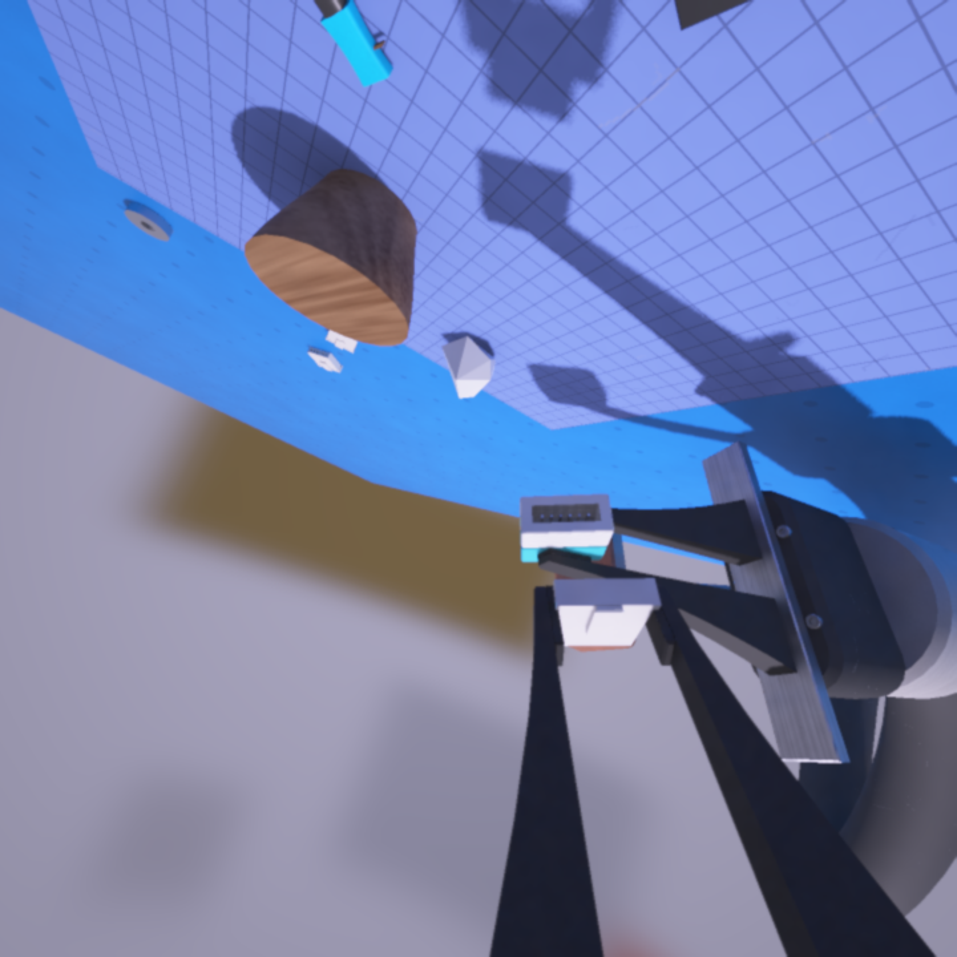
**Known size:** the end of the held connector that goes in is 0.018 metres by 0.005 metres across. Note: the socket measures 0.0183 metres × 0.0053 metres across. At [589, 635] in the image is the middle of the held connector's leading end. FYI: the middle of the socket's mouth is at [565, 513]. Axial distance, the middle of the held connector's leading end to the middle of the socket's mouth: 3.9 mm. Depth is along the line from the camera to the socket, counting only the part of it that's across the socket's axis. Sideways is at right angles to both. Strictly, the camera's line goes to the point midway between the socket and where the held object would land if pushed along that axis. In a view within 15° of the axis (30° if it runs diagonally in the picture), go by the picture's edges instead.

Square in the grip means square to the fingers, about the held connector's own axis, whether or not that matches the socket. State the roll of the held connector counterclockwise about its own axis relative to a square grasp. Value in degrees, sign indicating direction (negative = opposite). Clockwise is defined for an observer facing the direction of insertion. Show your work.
Across its leading end, its midline runs from [549, 635] to [628, 634]
Square in the fingers, that would run from [549, 635] to [628, 634]
So it's rolled about 0°
Answer: 0

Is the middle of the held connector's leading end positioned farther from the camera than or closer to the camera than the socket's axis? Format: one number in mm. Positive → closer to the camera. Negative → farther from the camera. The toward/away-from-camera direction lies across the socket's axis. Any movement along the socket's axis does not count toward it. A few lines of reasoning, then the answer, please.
Leading end at [589, 635], socket at [565, 513]
Gap along the axis ≈ 3.9 mm
Pushed straight in, it lands at [587, 638]
Its miss has a component of 110.6 px closer to the camera
Scale that way ≈ 3.75 px/mm
Offset = 110.6 / 3.75 = 29.5 mm
Answer: 29.5

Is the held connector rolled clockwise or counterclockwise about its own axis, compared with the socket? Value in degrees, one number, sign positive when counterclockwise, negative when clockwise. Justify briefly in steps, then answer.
Across its leading end, its midline runs from [549, 635] to [628, 634]
Matched to the socket, that would run from [549, 635] to [628, 634]
So it's rolled about 0°
Answer: 0

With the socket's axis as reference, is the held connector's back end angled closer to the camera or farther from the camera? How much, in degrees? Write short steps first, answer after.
If it were straight, the held connector would be seen about 13° from end-on
It's seen about 23° from end-on
Its back end leans 23 - 13 = 10° farther from the camera, so its leading end points closer to the camera
Answer: Farther, 10°
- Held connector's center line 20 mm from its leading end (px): [604, 597]
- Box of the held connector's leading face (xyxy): [548, 624, 630, 646]
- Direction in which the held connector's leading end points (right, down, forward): [0.03, 0.62, 0.78]
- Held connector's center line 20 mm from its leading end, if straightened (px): [601, 614]
